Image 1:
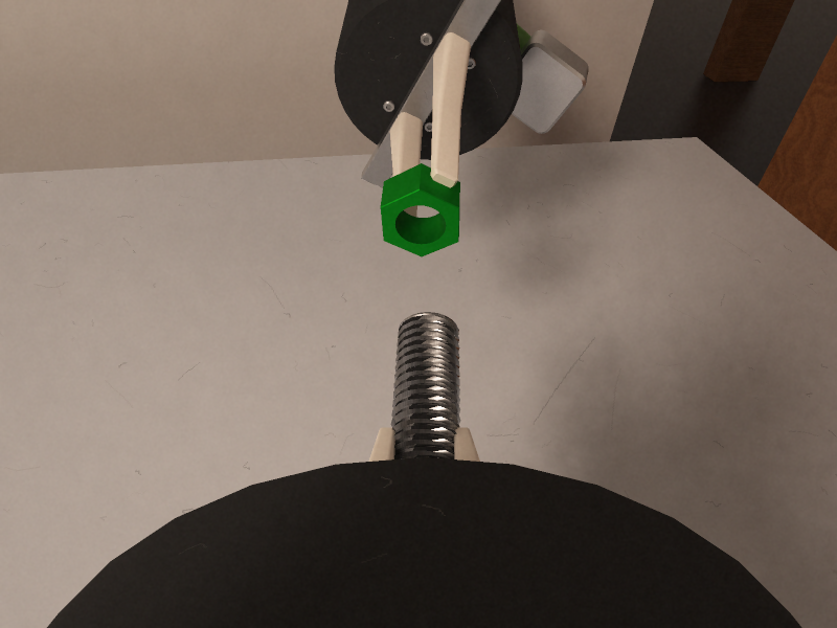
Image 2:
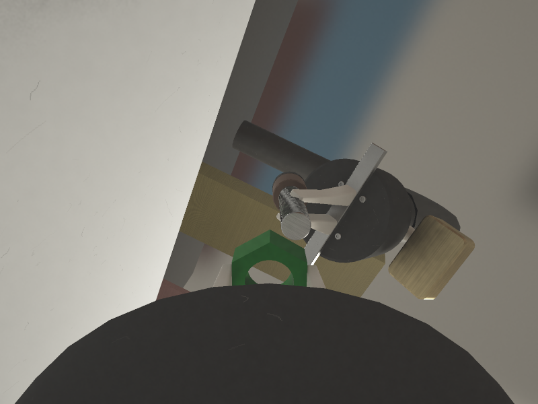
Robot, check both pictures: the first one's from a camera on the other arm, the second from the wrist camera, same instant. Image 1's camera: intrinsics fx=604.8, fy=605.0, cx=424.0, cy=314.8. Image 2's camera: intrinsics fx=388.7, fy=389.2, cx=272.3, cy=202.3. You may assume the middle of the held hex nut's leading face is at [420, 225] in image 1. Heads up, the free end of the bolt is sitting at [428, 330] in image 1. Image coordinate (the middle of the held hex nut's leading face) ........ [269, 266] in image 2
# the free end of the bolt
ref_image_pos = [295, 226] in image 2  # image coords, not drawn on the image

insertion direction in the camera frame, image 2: [0.00, -0.27, 0.96]
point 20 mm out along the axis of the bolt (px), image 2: [298, 240]
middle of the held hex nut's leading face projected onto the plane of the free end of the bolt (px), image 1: [414, 359]
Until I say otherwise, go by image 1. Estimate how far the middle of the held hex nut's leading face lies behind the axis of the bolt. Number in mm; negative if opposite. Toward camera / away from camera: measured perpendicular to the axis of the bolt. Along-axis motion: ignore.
13.1
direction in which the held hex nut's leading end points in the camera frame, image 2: [0.00, -0.26, 0.97]
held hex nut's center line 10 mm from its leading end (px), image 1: [421, 205]
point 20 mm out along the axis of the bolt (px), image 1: [430, 273]
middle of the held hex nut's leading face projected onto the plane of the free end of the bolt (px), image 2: [270, 220]
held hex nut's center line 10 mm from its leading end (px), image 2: [269, 278]
